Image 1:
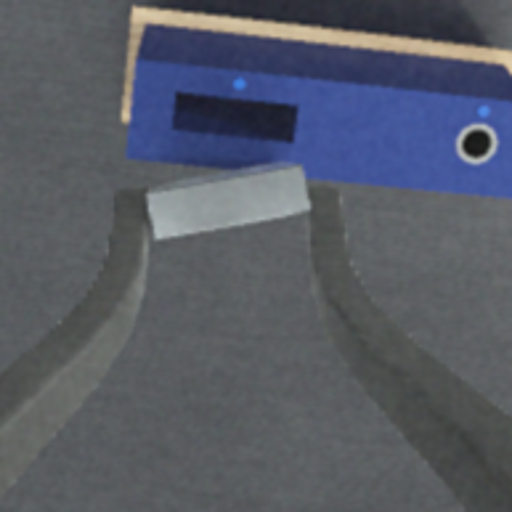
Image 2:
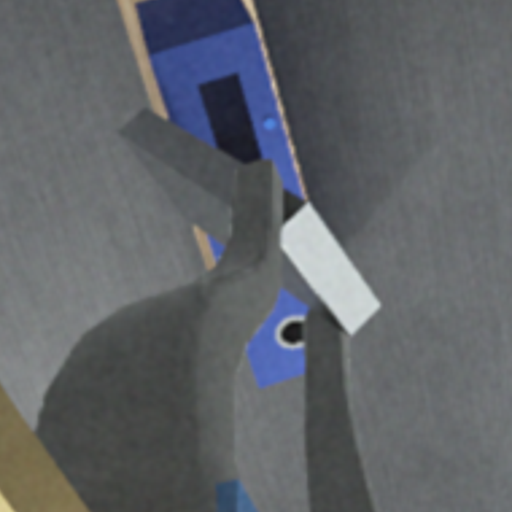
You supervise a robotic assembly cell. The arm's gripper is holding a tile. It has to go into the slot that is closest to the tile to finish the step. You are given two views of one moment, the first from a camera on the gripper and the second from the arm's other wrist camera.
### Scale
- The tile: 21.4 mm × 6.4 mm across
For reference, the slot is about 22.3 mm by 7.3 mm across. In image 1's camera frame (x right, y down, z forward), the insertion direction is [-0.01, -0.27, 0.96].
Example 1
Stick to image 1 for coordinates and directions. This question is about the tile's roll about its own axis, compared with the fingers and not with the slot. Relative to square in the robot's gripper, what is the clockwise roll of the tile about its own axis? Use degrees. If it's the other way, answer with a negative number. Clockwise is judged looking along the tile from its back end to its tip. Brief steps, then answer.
Across its tip, its midline runs from [169, 200] to [284, 179]
Square in the fingers, that would run from [168, 189] to [285, 189]
So it's rolled about 10° counterclockwise
=> -10

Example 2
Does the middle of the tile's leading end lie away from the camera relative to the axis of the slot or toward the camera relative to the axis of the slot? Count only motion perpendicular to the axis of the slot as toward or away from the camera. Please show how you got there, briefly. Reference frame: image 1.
Image 1: tip at [226, 189], slot at [235, 117]
Image 2: tip at [164, 163], slot at [234, 134]
Let g be the gap along the axis, d the offset away from image 1's camera, and s the offset to the right in image 1
s ≈ -1.9 mm
In image 1 it looks 13.0 mm out along the axis: 0.31 g + 0.95 d + 0.01 s = 13.0
In image 2 it looks 0.3 mm out along the axis: 0.45 g + 0.07 d + 0.89 s = 0.3
Solving: g = 2.4 mm, d = 12.9 mm
=> Away

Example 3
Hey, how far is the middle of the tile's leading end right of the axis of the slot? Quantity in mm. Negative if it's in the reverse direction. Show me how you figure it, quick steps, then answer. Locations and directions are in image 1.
Tip at [226, 189], slot at [235, 117]
Gap along the axis ≈ 2.4 mm
Pushed straight in, it lands at [226, 184]
Its miss has a component of 10.5 px left
Scale that way ≈ 5.5 px/mm
Offset = 10.5 / 5.5 = 1.9 mm
=> -1.9

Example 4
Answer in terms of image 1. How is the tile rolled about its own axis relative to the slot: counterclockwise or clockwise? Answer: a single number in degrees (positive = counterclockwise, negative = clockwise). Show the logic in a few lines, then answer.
Across its tip, its midline runs from [169, 200] to [284, 179]
Matched to the slot, that would run from [168, 182] to [285, 196]
So it's rolled about 17° counterclockwise
=> +17

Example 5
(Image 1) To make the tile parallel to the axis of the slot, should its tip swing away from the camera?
No
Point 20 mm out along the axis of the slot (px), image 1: [236, 156]
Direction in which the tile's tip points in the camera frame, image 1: [0.00, 0.07, 1.00]
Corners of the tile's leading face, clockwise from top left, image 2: [116, 131], [144, 106], [210, 193], [184, 217]
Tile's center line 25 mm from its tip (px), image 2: [232, 207]
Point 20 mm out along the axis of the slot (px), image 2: [254, 187]
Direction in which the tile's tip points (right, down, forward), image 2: [-0.51, -0.24, 0.83]
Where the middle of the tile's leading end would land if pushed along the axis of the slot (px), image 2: [163, 157]
